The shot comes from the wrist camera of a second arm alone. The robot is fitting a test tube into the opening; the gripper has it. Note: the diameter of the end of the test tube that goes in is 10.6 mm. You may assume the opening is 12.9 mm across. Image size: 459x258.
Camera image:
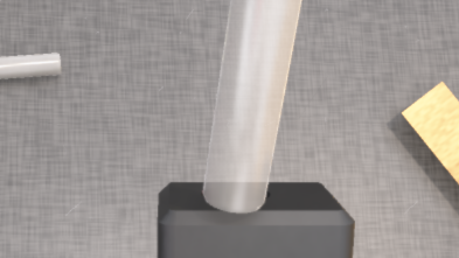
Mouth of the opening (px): (235, 193)
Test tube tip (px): (232, 201)
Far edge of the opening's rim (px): (235, 186)
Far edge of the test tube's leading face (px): (233, 190)
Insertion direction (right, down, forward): [0.00, 0.96, 0.28]
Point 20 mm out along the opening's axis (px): (237, 84)
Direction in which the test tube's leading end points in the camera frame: [-0.11, 0.89, 0.44]
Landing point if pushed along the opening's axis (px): (232, 210)
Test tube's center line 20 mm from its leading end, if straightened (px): (235, 81)

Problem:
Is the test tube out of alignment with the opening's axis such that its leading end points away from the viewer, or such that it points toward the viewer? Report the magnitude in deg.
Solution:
10 deg away

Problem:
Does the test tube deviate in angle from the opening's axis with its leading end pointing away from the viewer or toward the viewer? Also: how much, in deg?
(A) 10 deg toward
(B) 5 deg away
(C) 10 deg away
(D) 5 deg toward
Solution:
C

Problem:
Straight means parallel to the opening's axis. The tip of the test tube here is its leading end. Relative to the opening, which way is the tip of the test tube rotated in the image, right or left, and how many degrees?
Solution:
Left, 7 degrees

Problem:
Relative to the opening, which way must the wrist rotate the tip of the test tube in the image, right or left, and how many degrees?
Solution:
Right, 7 degrees

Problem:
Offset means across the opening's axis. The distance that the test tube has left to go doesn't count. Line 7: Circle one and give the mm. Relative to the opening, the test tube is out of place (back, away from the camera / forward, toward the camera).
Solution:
Forward, toward the camera, 12.6 mm
